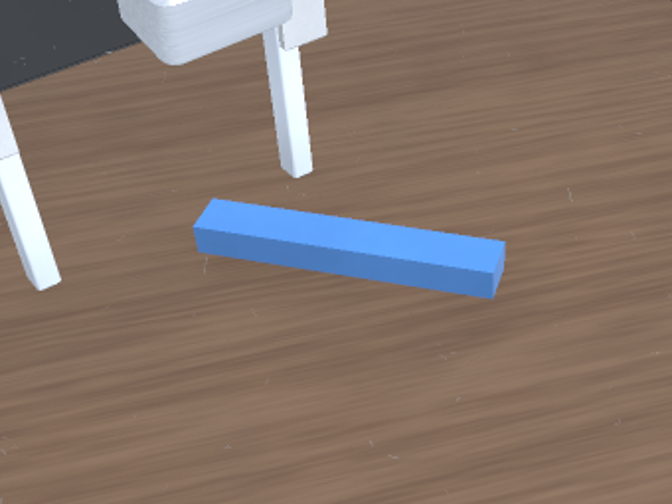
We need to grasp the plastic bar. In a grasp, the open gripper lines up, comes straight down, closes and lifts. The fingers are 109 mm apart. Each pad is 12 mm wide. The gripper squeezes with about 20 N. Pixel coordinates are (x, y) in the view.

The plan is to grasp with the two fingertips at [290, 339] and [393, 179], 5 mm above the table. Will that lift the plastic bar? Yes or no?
Yes
